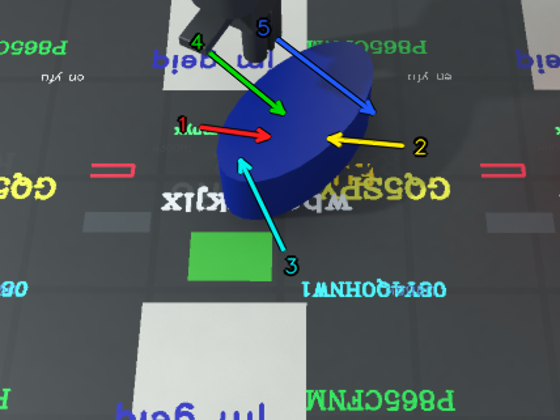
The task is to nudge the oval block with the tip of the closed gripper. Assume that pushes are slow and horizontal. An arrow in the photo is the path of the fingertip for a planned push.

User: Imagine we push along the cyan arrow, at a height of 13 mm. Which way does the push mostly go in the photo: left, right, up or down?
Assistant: up

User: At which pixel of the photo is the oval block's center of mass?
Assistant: (297, 129)

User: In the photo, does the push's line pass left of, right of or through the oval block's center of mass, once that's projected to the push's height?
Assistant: Left of it

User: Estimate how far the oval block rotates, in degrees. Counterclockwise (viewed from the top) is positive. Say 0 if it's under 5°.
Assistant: -32
